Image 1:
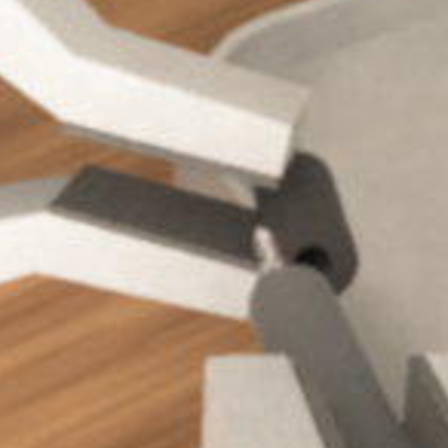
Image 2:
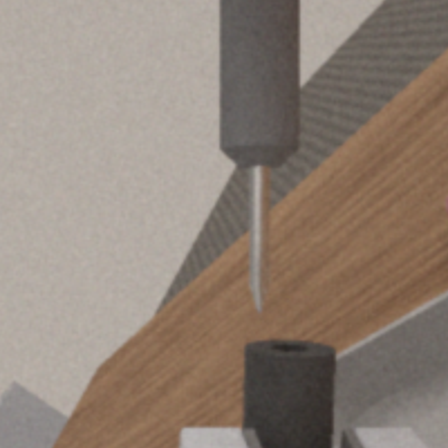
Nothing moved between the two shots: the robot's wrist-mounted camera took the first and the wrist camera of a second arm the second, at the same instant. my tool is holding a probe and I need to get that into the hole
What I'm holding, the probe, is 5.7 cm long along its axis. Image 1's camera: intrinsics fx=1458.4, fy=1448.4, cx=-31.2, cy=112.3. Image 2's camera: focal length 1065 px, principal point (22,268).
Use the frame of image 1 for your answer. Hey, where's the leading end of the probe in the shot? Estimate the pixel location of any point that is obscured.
(257,227)
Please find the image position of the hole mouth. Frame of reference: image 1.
(312,262)
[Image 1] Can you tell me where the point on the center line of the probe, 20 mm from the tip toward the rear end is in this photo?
(295,312)
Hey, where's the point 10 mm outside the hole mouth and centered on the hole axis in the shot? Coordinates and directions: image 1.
(322,301)
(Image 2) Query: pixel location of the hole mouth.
(289,348)
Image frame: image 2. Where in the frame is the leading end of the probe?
(259,312)
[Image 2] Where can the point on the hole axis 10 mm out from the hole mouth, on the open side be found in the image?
(292,263)
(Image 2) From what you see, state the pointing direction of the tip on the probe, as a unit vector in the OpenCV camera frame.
[0.00, 1.00, 0.01]
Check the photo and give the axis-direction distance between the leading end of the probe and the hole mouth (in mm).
5.5
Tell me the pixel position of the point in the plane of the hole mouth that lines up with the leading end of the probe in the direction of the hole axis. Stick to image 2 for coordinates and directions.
(258,362)
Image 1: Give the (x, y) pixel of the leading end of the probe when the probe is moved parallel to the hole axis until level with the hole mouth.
(254,208)
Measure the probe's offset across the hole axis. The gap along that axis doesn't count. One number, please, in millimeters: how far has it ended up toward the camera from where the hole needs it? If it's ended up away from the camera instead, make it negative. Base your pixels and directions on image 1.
+8.2 mm
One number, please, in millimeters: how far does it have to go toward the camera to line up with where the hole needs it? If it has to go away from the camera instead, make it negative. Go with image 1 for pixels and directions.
-8.2 mm
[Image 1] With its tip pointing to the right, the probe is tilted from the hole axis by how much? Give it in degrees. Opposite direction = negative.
-6
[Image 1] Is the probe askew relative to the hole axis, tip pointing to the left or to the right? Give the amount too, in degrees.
6 degrees left
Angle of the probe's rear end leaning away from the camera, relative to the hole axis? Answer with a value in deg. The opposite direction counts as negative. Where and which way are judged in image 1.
+3
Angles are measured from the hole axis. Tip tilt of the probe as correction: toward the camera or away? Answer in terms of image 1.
As correction, the tip should be tilted 3° away from the camera.
